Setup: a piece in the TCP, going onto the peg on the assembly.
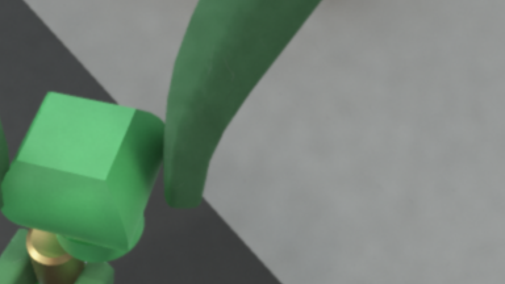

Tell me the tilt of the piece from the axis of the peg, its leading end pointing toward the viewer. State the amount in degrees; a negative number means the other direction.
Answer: 7
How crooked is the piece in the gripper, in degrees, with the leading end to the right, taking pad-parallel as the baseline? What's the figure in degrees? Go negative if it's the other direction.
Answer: 6
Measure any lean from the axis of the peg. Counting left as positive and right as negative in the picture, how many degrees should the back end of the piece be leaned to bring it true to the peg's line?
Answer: -5°
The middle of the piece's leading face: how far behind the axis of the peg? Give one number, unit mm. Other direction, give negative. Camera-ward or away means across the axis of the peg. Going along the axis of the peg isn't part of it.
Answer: 0.7
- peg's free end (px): (53, 237)
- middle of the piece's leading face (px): (99, 224)
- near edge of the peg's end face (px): (55, 257)
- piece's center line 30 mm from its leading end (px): (79, 145)
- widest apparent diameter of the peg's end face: 44 px
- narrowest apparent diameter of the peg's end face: 40 px
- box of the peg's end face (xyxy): [30, 217, 75, 257]
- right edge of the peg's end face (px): (75, 234)
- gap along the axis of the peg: 1.7 mm
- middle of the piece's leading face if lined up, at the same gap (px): (52, 234)
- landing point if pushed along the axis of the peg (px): (100, 227)
